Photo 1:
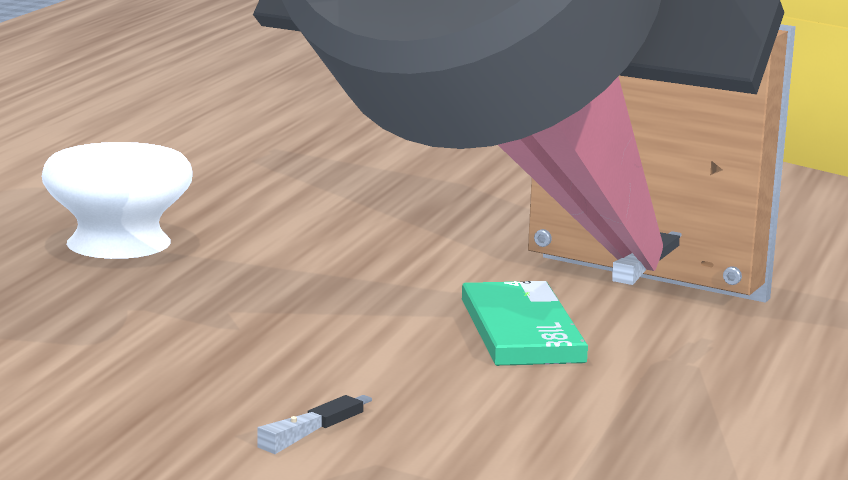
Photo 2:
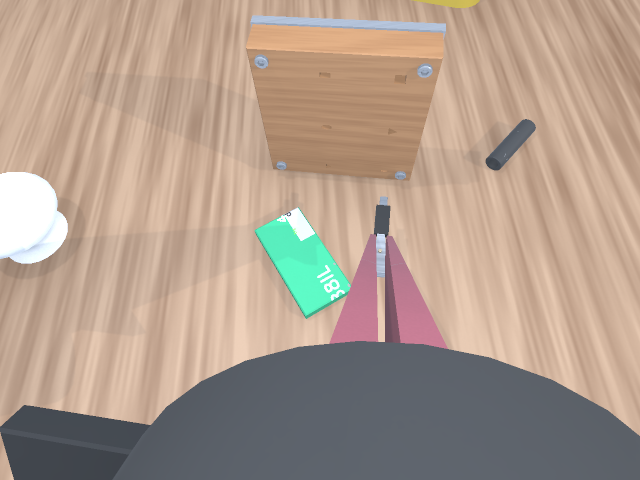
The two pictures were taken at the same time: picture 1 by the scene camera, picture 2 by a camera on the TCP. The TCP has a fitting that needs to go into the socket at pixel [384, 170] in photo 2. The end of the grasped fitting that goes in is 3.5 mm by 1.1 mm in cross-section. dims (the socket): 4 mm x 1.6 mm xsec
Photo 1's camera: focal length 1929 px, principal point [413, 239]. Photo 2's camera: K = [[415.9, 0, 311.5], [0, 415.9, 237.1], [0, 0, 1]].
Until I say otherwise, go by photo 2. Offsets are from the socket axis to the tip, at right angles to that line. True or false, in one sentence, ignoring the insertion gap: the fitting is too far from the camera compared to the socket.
False, it is not too far from the camera.

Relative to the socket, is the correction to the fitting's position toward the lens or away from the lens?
Away from the lens

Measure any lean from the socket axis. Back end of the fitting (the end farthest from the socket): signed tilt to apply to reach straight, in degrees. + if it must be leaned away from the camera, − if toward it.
-2°

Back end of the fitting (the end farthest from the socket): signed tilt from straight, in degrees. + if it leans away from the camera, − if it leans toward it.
2°

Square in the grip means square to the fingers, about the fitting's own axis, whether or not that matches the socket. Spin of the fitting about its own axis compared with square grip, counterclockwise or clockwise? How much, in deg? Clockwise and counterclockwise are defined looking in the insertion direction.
0°

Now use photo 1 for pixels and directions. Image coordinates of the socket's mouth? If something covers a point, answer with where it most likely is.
[707, 264]

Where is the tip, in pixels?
[676, 233]

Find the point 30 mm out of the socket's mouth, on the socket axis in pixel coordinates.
[668, 292]

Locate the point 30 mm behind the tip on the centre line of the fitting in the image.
[634, 265]

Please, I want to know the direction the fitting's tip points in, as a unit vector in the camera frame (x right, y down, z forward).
[0.50, -0.29, 0.82]

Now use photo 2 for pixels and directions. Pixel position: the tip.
[383, 197]

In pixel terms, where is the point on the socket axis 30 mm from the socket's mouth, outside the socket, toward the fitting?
[380, 221]

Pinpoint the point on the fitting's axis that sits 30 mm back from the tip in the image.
[379, 258]

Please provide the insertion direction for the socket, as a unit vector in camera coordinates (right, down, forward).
[0.14, -0.89, 0.44]

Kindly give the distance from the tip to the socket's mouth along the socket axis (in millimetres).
27 mm

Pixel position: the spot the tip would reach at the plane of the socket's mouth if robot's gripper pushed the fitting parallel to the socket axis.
[387, 150]

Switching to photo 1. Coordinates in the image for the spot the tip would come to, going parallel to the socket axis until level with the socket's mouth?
[710, 210]
